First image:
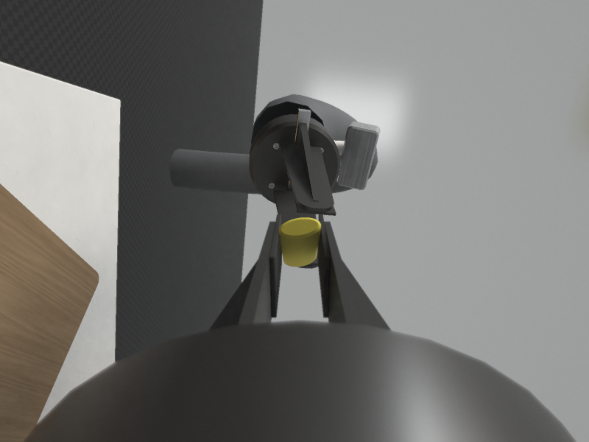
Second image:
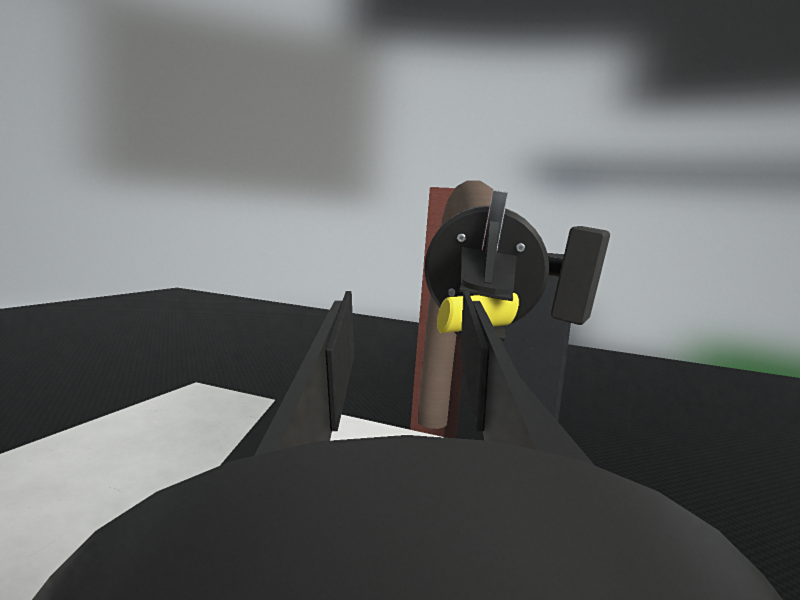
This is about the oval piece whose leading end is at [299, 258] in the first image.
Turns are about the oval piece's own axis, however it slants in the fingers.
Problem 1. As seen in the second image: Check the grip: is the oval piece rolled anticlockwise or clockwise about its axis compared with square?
Clockwise

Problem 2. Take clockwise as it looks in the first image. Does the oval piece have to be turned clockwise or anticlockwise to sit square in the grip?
Clockwise

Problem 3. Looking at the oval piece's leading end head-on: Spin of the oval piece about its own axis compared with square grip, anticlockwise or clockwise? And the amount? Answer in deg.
Clockwise, 10°

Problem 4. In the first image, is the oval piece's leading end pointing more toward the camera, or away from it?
Away

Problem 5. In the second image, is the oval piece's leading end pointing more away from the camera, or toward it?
Toward

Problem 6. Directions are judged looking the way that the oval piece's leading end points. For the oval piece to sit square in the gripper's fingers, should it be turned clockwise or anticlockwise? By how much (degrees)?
Clockwise, 10°
